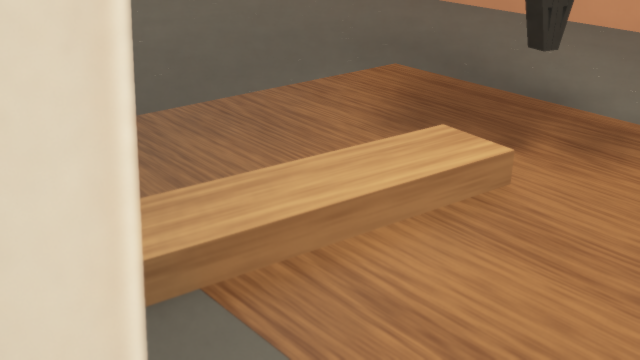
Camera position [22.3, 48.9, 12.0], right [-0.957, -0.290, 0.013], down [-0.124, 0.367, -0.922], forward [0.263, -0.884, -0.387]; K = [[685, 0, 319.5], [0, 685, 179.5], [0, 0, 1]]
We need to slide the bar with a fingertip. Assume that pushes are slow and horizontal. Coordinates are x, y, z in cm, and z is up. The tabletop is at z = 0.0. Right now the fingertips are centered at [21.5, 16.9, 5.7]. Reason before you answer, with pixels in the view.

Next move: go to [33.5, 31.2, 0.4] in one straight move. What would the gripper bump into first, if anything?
Path of the gripper's tip: [542, 48] to [150, 262]
Height above the table: 5.7 cm to 0.4 cm
After 14.9 cm, a finger hits the bar at [245, 198].
Answer: The bar
